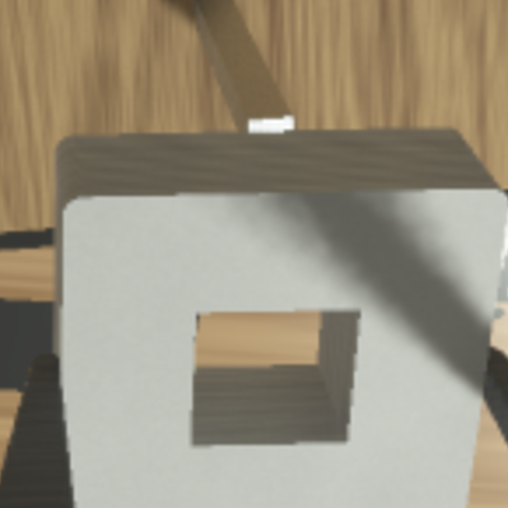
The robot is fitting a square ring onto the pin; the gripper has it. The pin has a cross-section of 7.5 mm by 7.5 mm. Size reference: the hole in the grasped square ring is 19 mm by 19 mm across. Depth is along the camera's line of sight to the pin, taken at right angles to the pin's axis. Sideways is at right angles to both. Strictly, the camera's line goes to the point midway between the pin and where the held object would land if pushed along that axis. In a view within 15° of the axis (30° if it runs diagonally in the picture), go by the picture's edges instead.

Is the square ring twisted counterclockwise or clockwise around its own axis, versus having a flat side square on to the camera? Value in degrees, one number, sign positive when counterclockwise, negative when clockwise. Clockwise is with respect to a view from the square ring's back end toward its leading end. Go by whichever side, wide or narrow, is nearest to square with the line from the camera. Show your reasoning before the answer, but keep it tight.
Across its leading end, its midline runs from [54, 308] to [442, 300]
Square to the camera, that would run from [64, 360] to [439, 246]
So it's rolled about 19° clockwise
Answer: -19

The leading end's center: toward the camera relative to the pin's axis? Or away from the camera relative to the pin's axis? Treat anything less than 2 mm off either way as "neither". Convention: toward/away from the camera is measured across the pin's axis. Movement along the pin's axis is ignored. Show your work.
Leading end at [248, 304], pin at [271, 139]
Gap along the axis ≈ 59.5 mm
Pushed straight on, it lands at [181, 106]
Its miss has a component of 62.6 px toward the camera
Scale that way ≈ 5.24 px/mm
Offset = 62.6 / 5.24 = 11.9 mm
Answer: Toward

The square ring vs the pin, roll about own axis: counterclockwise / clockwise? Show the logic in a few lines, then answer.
Across its leading end, its midline runs from [54, 308] to [442, 300]
Matched to the pin, that would run from [54, 320] to [443, 288]
So it's rolled about 4° clockwise
Answer: Clockwise

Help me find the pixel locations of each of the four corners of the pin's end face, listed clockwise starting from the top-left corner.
[248, 121], [293, 117], [293, 156], [249, 160]

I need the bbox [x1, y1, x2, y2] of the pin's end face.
[248, 117, 293, 160]

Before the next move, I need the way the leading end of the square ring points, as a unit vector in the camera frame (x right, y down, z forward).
[-0.01, -0.38, 0.93]

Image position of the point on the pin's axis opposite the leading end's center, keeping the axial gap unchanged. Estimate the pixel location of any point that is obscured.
[364, 344]

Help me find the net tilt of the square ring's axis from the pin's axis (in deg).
0
